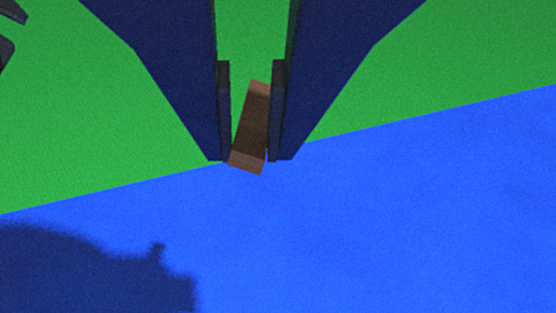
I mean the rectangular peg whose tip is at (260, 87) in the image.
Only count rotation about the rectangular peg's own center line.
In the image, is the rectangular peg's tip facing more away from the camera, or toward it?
Away
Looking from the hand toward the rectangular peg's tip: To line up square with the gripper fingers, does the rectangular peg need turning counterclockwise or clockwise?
Counterclockwise
